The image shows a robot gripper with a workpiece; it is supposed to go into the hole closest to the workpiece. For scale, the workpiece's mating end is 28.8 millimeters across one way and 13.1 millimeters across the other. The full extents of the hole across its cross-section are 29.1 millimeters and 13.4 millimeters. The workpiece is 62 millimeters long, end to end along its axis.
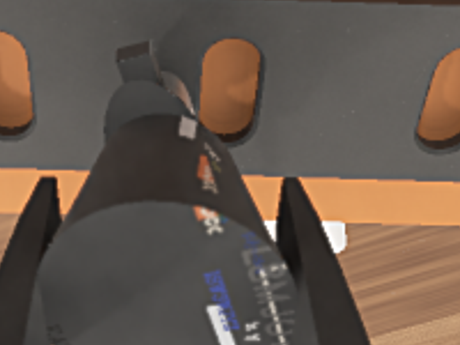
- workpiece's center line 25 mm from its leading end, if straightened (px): (167, 180)
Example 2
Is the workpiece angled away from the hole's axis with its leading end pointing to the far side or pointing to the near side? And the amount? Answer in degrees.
near side, 1°
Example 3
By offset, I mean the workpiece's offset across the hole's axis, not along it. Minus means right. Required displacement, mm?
-14 mm
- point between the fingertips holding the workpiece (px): (169, 203)
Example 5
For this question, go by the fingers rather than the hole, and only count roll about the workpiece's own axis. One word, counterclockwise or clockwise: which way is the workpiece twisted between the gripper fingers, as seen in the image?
counterclockwise
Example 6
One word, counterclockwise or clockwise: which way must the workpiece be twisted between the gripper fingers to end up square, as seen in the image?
clockwise
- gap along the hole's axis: 3 mm
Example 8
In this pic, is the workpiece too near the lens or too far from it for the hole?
Too far
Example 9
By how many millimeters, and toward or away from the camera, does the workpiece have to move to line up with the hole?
2 mm toward the camera.
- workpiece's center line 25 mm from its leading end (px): (169, 182)
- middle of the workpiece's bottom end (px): (168, 112)
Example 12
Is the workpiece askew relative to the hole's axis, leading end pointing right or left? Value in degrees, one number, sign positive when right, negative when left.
-1
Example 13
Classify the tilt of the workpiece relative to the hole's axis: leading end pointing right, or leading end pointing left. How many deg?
left, 1°
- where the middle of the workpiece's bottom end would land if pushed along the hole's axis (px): (169, 105)
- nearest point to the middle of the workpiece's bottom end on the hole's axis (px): (229, 102)
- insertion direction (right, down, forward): [0.01, -0.70, 0.71]
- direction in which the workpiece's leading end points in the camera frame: [-0.01, -0.71, 0.70]
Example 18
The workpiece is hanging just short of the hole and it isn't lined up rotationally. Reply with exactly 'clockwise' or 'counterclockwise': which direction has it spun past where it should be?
counterclockwise
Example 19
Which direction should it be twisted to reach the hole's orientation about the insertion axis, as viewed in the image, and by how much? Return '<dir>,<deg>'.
clockwise,17
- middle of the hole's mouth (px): (229, 96)
